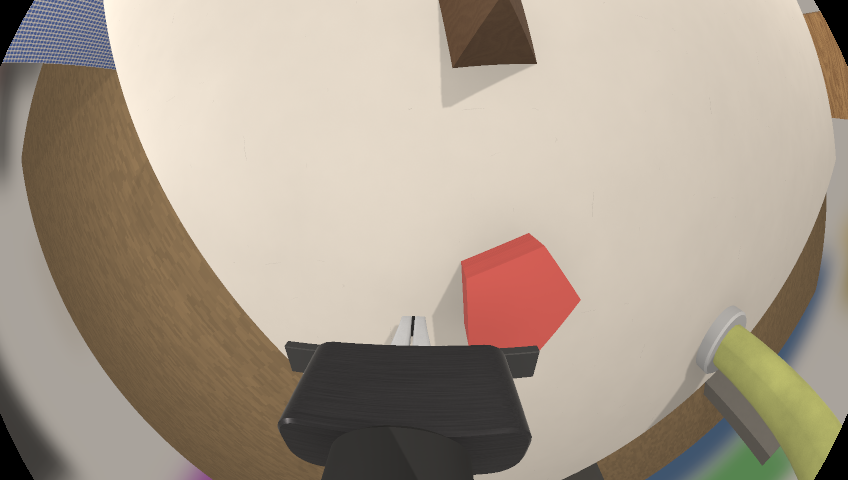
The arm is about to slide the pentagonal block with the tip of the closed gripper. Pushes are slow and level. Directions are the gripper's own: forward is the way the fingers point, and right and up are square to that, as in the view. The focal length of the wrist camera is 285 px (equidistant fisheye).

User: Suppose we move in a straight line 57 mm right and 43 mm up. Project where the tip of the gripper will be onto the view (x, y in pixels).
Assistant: (505, 257)

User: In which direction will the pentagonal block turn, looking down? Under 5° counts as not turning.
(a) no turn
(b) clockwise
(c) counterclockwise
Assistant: b
